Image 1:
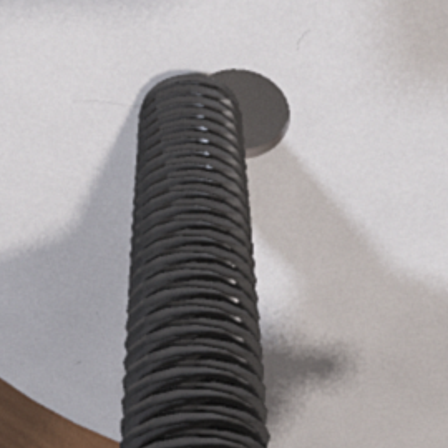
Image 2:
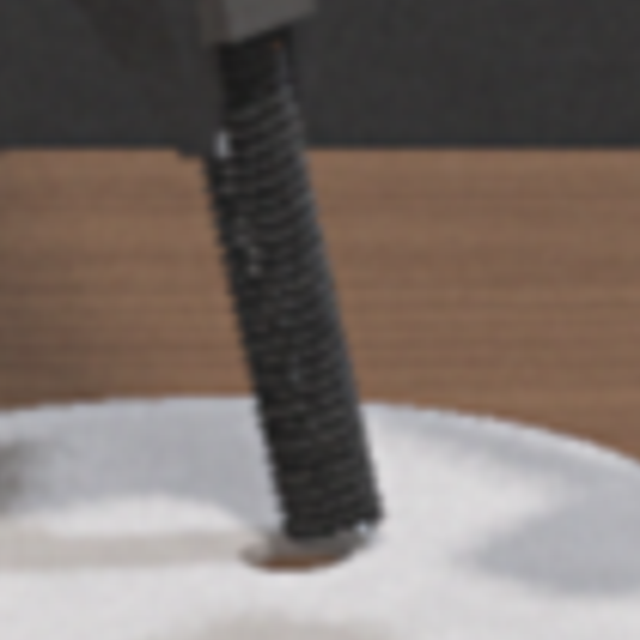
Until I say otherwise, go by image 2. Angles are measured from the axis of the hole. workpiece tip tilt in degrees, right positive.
9.7

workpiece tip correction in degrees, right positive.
-9.7

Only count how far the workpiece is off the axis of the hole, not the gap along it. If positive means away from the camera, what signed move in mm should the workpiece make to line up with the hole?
-4.5 mm

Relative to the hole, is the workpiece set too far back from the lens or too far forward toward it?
Too far back from the lens, 4.5 mm.

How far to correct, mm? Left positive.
5.8 mm
